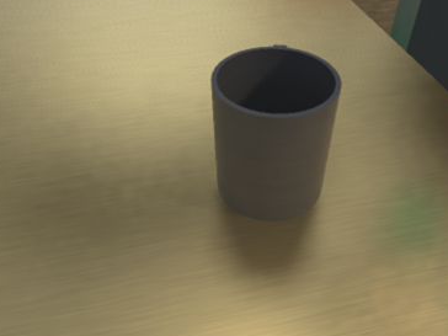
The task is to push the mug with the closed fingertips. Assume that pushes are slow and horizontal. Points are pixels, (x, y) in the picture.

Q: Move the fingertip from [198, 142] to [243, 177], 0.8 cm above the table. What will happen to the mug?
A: It slides, and turns counterclockwise by about 45° (seen from above).
